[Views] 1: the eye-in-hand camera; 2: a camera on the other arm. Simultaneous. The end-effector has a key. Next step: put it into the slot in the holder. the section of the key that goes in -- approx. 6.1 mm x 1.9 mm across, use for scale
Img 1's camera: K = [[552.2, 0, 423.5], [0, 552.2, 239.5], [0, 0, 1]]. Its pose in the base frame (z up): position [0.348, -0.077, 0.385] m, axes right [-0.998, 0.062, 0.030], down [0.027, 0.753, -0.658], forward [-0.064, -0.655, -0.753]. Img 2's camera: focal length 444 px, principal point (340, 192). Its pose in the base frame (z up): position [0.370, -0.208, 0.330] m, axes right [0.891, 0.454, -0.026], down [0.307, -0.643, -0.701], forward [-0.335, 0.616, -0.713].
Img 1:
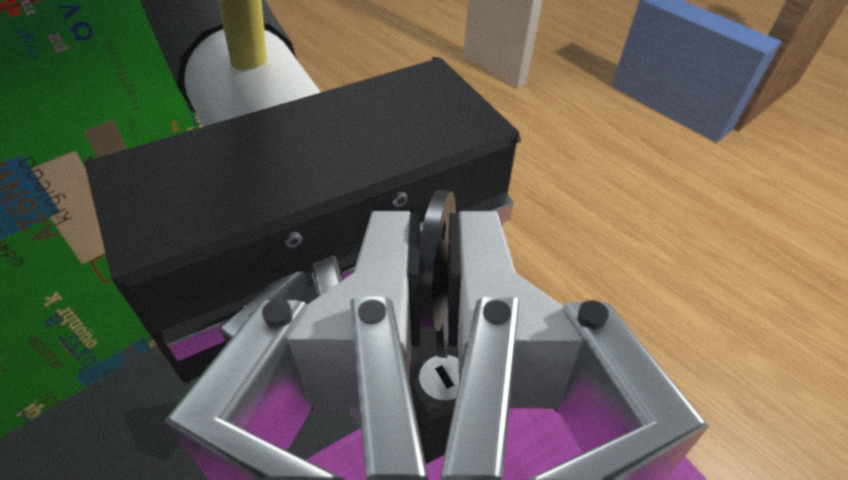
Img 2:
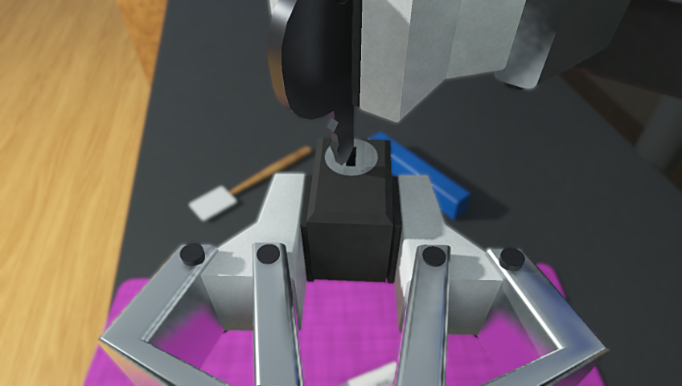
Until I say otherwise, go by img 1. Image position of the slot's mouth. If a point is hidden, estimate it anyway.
(444, 376)

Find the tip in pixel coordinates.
(444, 355)

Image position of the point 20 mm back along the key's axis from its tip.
(440, 298)

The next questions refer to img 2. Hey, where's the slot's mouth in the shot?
(351, 156)

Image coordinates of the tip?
(341, 161)

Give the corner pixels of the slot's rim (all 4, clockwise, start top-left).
(347, 146), (356, 146), (355, 166), (345, 166)

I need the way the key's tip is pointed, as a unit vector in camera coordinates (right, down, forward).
[0.02, 0.58, 0.82]

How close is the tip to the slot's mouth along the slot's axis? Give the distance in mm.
2.4 mm

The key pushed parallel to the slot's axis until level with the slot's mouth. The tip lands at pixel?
(341, 168)

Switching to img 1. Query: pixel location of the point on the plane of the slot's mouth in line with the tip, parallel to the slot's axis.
(443, 360)

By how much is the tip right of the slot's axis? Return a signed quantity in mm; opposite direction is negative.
-0.3

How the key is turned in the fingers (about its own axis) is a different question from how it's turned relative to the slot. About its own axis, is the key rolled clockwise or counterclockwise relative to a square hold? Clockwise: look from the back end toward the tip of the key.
clockwise

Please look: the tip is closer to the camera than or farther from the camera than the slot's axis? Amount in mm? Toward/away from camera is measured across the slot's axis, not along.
4.5 mm farther

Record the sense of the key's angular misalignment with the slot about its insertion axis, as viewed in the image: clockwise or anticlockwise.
clockwise

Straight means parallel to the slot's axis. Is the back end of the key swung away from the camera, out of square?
Yes

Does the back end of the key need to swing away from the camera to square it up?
No

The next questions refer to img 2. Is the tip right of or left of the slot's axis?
left

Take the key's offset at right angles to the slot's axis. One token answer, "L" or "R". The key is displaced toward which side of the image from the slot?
L
